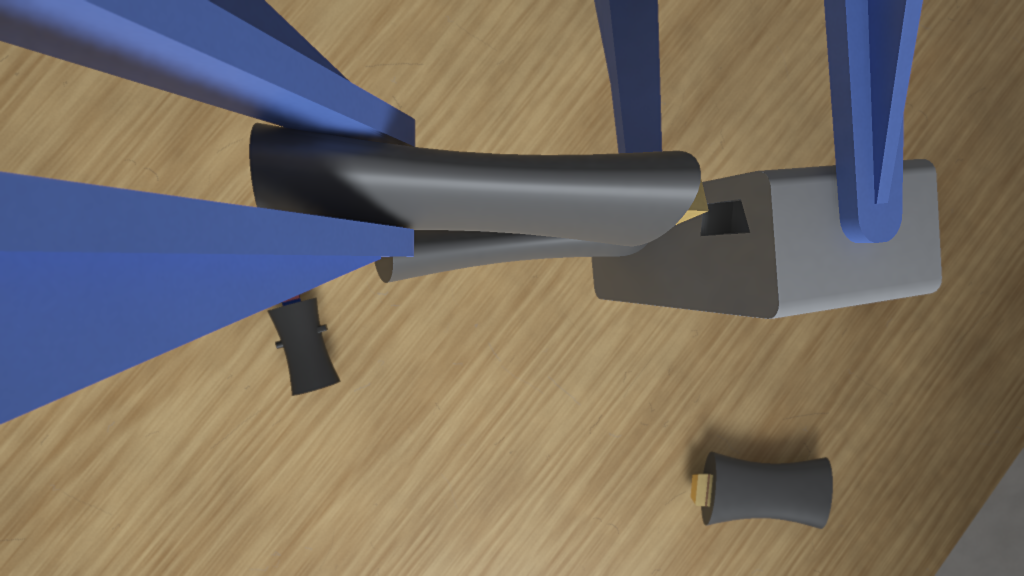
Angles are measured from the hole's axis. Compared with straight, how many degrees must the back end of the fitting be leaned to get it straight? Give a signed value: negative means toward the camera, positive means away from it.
-5°
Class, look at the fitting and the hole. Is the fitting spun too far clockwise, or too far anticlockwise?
anticlockwise
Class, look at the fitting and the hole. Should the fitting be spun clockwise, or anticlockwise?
clockwise
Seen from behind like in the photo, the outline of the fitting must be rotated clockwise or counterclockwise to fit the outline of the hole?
clockwise
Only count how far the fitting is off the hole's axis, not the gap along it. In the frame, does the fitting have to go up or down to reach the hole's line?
It has to go down in the frame.
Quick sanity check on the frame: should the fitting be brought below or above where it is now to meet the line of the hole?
Below
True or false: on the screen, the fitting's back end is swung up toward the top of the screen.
True
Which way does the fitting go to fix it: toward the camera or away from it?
Away from the camera, 11.9 mm.
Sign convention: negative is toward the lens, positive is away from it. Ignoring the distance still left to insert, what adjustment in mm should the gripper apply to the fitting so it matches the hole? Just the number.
11.9
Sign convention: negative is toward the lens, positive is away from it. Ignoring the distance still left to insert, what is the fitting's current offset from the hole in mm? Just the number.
-11.9
